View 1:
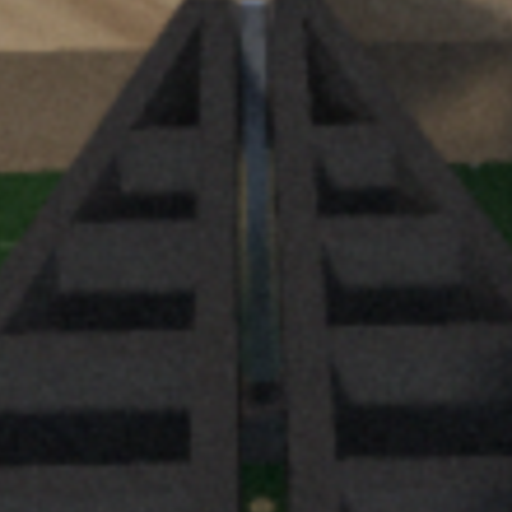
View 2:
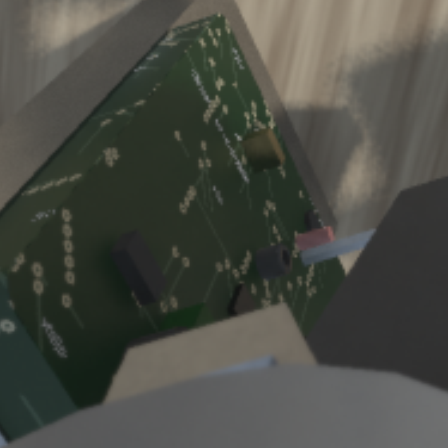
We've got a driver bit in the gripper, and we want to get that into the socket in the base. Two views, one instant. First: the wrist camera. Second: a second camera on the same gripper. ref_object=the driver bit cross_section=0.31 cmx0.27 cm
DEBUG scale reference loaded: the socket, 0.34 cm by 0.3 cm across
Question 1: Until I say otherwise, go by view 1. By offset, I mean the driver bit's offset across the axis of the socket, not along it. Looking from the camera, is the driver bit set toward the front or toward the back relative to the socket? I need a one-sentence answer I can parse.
It is set toward the front.
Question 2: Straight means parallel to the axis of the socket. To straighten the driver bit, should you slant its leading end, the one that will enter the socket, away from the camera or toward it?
away
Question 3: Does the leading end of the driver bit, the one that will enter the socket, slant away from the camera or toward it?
toward
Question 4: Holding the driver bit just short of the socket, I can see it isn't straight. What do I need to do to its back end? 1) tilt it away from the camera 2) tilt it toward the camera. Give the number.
2
